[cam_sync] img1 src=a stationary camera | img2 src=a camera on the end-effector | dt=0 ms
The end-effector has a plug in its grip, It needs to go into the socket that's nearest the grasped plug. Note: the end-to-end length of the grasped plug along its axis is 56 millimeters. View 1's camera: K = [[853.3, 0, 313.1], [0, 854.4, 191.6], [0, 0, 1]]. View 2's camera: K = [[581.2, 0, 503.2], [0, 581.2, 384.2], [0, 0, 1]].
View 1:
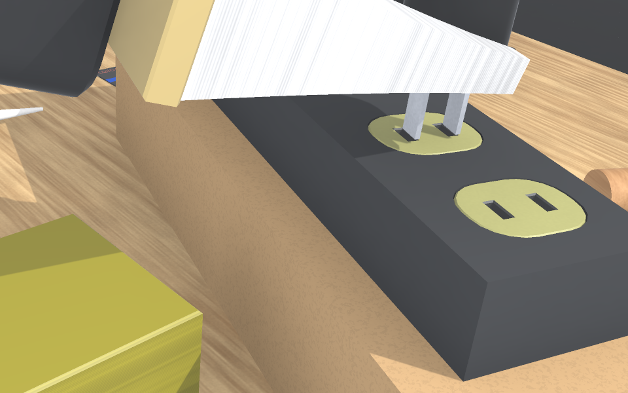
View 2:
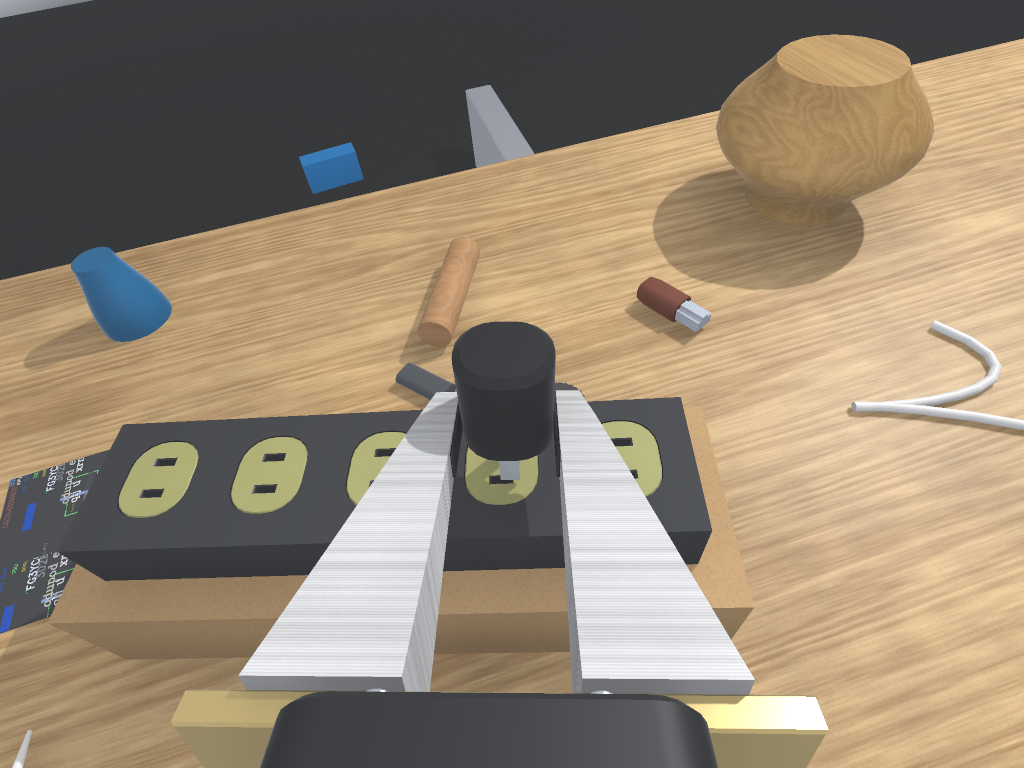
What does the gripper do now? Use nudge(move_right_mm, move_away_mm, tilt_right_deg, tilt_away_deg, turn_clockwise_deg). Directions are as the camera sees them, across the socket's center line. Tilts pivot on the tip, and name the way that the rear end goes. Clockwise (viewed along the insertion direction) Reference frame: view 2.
nudge(-3.2, 1.1, -3, 0, -1)
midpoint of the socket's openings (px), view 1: (425,131)
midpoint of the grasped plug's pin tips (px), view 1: (431,132)
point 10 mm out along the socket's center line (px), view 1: (431,97)
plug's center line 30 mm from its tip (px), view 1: (455,24)
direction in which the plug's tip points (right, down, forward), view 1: [-0.13, 0.85, 0.51]
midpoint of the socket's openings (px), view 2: (501,463)
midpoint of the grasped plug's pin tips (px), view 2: (510,462)
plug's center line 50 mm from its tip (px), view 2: (504,363)
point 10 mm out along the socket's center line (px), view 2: (498,446)
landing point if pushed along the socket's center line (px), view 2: (511,464)
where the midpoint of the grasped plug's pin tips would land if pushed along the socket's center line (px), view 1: (430,137)
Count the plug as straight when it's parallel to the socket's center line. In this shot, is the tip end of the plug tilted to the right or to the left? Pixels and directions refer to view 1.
It's tilted to the left.
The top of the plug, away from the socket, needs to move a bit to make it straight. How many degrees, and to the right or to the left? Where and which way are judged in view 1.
2° to the left
